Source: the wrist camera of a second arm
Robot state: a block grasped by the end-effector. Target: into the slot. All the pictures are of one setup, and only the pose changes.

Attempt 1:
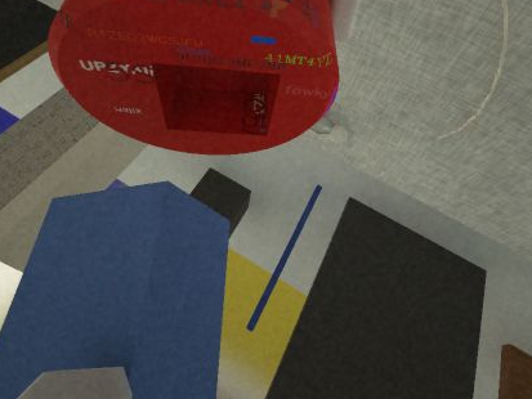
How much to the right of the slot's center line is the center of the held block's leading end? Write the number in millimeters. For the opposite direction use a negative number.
-7.8
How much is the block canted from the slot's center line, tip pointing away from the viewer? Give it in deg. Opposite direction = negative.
0
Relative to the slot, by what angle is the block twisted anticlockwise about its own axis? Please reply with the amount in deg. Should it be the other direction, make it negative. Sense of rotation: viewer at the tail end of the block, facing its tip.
+26
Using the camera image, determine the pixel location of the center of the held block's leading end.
(149, 210)

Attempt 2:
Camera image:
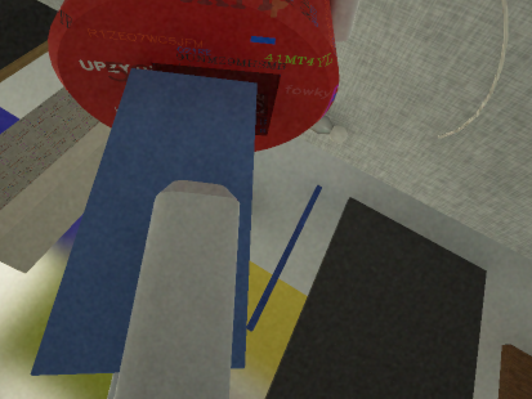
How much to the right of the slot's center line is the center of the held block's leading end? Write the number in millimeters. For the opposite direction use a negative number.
-3.6
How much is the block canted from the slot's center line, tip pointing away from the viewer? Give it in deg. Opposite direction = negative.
0
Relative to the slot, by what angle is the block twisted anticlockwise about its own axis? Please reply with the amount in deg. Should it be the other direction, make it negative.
-3
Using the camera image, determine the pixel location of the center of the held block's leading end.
(196, 109)

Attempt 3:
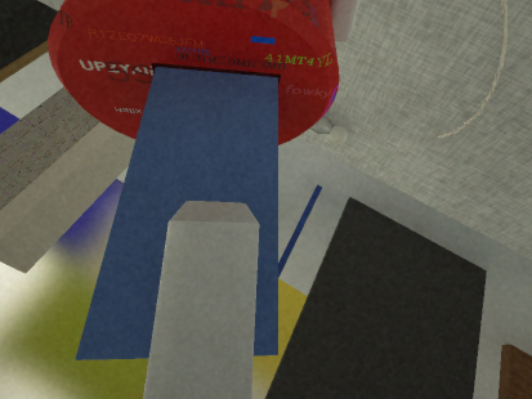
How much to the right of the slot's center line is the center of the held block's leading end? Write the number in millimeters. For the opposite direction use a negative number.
+0.1
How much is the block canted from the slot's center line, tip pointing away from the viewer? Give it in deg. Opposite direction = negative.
0
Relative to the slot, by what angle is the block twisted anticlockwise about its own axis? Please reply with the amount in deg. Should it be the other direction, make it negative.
0
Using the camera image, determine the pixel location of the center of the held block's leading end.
(218, 105)

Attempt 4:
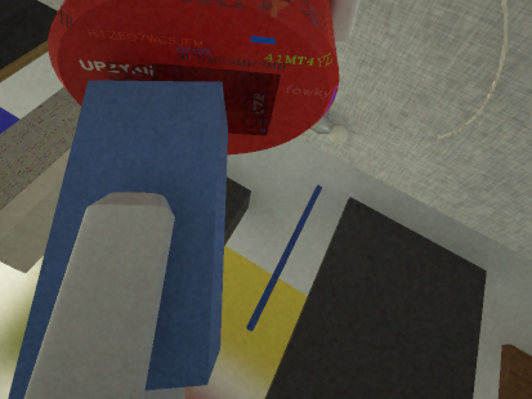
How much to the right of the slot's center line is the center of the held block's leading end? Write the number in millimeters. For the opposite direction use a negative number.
-7.8
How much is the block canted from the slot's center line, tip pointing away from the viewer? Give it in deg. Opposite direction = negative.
-8
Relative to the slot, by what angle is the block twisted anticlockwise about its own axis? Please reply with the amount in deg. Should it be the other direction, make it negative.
+4
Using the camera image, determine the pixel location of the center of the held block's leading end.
(169, 108)

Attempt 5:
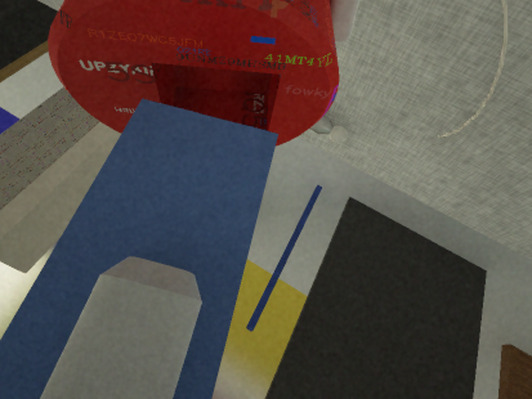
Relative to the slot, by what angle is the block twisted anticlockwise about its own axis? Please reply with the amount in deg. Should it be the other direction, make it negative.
0
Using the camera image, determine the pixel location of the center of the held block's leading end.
(211, 148)

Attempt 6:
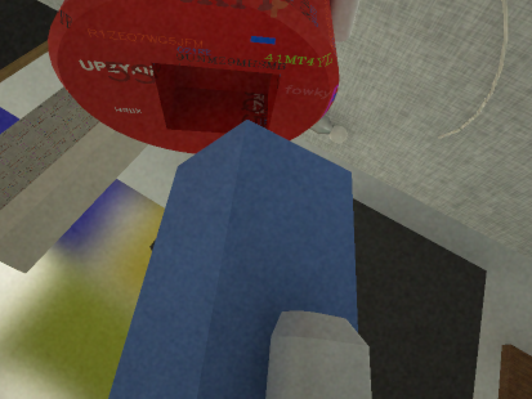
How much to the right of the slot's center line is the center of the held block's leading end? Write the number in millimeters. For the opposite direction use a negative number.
+7.9
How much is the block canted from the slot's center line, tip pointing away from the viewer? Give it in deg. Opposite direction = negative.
+1
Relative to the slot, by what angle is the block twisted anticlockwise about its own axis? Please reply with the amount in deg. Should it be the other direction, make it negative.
-31
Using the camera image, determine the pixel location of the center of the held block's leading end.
(262, 168)

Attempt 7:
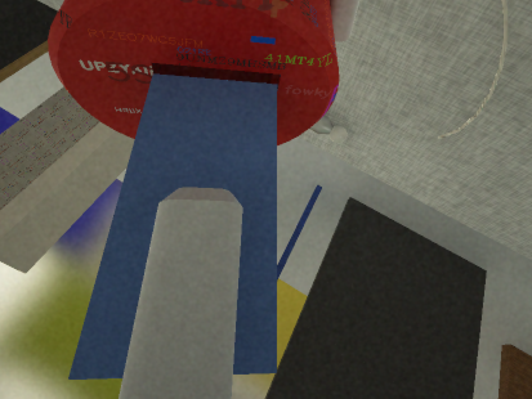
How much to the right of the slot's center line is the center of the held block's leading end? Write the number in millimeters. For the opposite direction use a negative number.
0.0
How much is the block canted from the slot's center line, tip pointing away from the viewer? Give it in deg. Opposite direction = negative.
0
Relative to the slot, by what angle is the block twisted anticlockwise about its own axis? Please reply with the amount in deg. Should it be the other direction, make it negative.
0
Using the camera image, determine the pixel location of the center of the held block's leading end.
(217, 112)

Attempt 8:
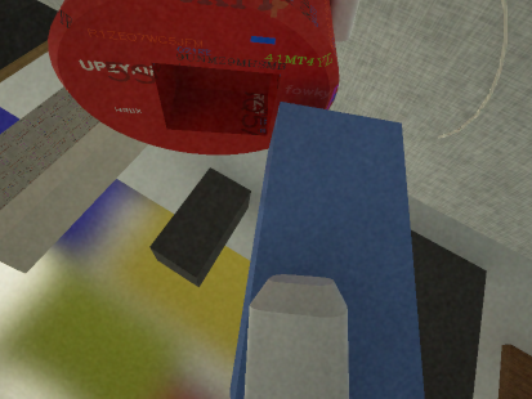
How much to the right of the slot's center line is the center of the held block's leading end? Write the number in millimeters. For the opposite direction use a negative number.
+18.9
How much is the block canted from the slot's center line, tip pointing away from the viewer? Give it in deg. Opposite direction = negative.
-2
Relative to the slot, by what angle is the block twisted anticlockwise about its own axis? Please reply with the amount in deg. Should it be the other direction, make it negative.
+1
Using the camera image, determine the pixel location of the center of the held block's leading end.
(326, 139)
